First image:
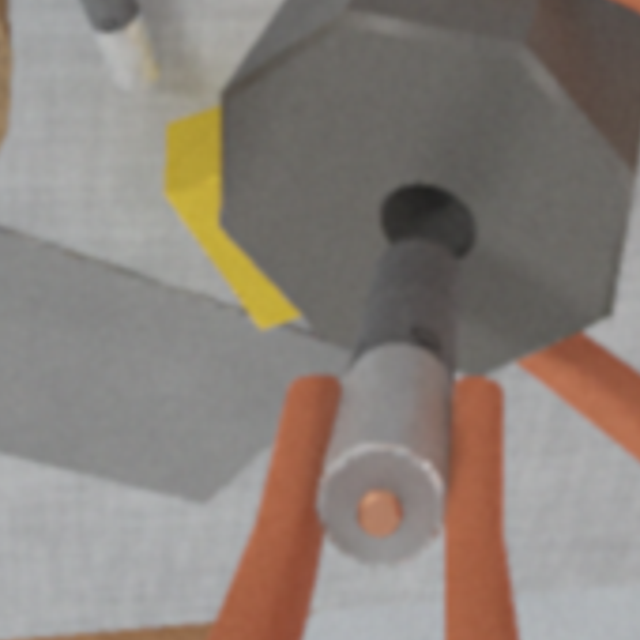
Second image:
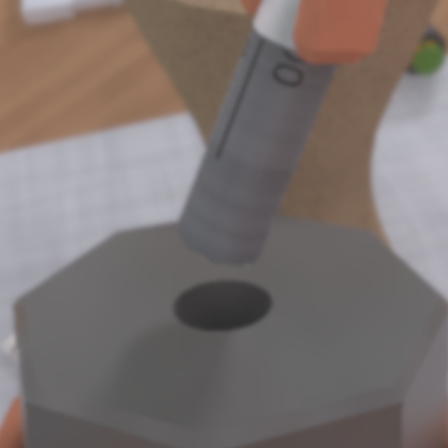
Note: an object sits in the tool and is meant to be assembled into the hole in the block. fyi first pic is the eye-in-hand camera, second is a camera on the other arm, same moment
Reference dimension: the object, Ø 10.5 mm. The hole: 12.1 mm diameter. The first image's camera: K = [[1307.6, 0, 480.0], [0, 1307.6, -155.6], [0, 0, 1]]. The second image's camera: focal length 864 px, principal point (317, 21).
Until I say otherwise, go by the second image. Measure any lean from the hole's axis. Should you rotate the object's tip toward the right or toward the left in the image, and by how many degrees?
Toward the right, 21°

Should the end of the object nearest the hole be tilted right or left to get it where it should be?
right

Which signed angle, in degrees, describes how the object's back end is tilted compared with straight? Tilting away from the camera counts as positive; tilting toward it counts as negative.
-3°

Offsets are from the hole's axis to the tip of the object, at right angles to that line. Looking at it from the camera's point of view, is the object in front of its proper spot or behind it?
front
